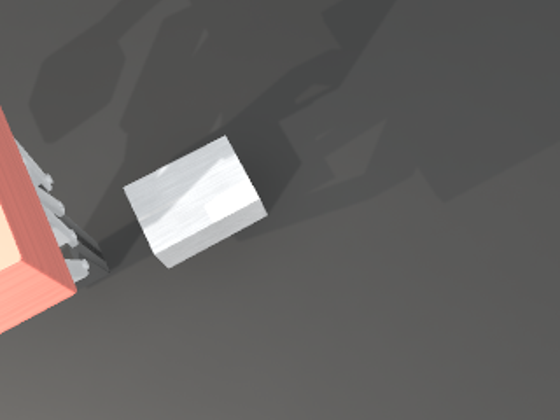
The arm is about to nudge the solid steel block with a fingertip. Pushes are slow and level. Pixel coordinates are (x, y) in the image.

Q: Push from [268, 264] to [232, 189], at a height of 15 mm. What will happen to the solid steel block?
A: It slides, and turns counterclockwise by about 30° (seen from above).
